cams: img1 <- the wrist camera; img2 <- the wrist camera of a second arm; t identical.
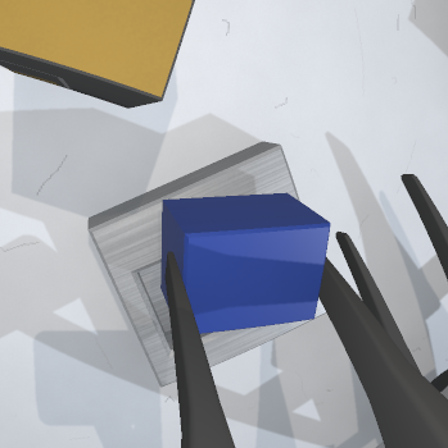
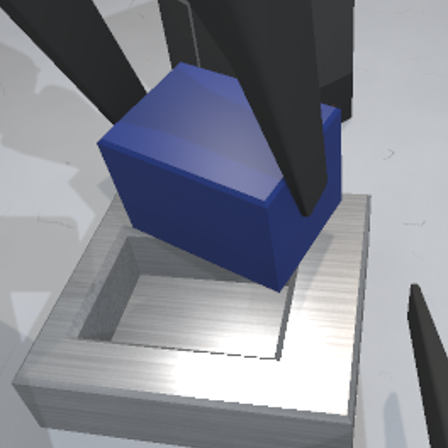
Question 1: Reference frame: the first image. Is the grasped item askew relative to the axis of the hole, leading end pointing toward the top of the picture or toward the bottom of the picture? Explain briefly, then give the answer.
Leading end at (224, 240)
30 mm back along its center line: (254, 277)
If it were straight, that would be at (250, 266)
The difference has a component of 11.6 px toward the bottom of the picture
At about 3.15 px/mm, that's 11.6 / 3.15 = 3.7 mm
Its rear end leans asin(3.7 / 30) = 7° that way, so its leading end points toward the top of the picture
=> Up
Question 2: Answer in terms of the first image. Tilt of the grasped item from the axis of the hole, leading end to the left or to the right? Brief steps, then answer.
Leading end at (224, 240)
30 mm back along its center line: (254, 277)
If it were straight, that would be at (250, 266)
The difference has a component of 5.6 px to the right
At about 3.05 px/mm, that's 5.6 / 3.05 = 1.8 mm
Its rear end leans asin(1.8 / 30) = 3° that way, so its leading end points to the left
=> Left
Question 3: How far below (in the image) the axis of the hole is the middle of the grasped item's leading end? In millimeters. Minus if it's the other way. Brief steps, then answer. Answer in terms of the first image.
Leading end at (224, 240), hole at (214, 289)
Gap along the axis ≈ 7.1 mm
Pushed straight in, it lands at (219, 235)
Its miss has a component of 54.8 px toward the top of the picture
Scale that way ≈ 2.51 px/mm
Offset = 54.8 / 2.51 = 21.8 mm
=> -21.8
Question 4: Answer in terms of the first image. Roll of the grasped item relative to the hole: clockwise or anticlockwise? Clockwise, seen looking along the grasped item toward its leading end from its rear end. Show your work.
Across its leading end, its midline runs from (163, 244) to (279, 235)
Matched to the hole, that would run from (167, 265) to (278, 215)
So it's rolled about 22° clockwise
=> Clockwise
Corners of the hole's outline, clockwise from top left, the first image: (137, 274), (258, 221), (284, 302), (171, 352)
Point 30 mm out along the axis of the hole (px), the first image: (236, 322)
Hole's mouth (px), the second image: (191, 285)
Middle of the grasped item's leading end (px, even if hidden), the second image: (237, 216)
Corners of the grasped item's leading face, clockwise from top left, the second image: (203, 155), (337, 203), (278, 291), (138, 228)
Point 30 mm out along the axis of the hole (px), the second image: (169, 196)
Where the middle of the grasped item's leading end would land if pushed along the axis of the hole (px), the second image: (240, 234)
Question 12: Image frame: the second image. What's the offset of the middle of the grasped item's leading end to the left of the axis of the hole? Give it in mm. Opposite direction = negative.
-15.7
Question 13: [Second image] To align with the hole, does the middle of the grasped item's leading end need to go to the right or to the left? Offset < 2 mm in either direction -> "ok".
Left
